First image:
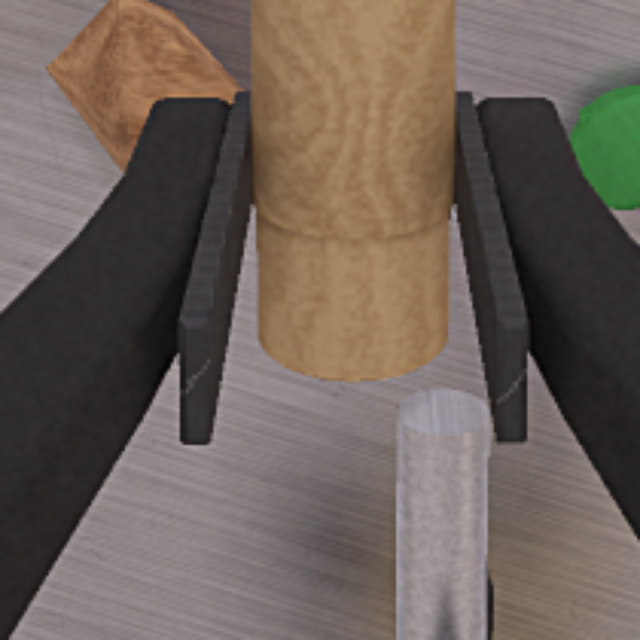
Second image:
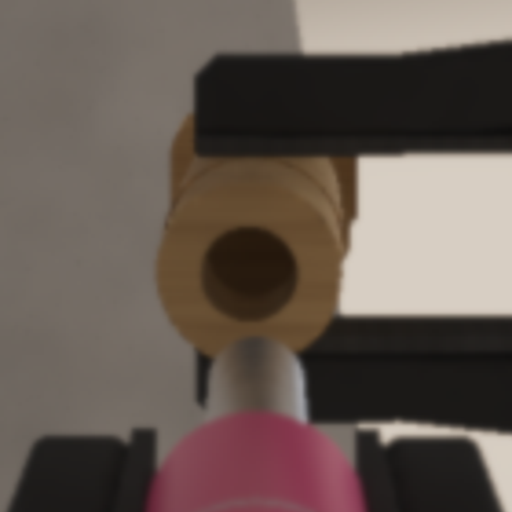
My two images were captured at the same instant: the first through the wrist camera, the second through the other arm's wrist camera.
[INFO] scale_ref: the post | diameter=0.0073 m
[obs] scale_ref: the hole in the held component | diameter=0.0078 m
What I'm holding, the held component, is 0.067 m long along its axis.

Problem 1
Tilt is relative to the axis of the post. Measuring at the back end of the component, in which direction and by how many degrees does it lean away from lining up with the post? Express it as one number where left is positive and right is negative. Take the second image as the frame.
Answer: -1.7°
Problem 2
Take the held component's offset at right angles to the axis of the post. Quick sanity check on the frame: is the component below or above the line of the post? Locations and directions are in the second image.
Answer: Above
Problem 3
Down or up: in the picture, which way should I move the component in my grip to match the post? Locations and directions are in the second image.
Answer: down
